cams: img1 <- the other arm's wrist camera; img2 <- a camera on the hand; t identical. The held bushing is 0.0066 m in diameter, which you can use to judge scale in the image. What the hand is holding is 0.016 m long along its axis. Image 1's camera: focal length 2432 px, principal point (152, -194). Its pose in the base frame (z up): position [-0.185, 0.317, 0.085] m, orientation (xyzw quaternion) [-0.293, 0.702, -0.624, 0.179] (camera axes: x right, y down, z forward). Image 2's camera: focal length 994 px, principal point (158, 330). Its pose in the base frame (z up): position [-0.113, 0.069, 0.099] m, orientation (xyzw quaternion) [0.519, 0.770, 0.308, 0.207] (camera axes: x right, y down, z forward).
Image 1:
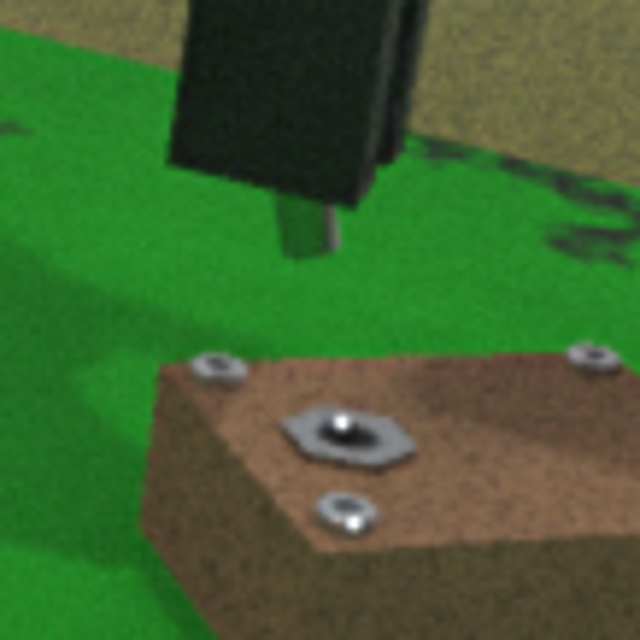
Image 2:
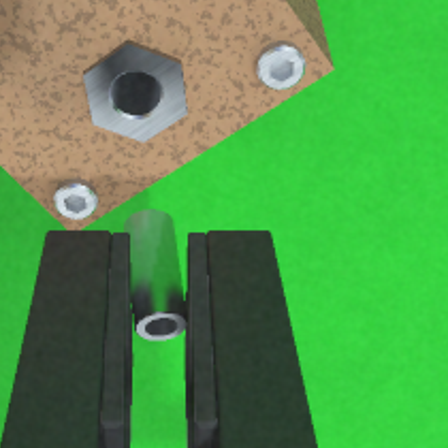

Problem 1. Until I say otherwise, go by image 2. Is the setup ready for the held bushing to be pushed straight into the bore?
Not yet. Tilt the held bushing's rear end 6° left and 14° closer to the camera, pivoting on its tip. Shift the held bushing 2.0 mm left and 6.8 mm closer to the camera. Then push it straight in.
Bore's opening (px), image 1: (349, 434)
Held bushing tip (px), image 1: (310, 248)
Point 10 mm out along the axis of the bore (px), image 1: (360, 351)
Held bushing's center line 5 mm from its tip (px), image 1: (304, 206)
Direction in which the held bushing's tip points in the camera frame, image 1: [0.16, 0.97, 0.18]
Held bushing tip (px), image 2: (148, 225)
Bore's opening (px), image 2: (136, 95)
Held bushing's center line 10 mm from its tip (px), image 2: (156, 288)
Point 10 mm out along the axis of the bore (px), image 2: (134, 133)
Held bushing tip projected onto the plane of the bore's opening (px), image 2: (149, 136)
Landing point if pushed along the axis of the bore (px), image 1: (287, 426)
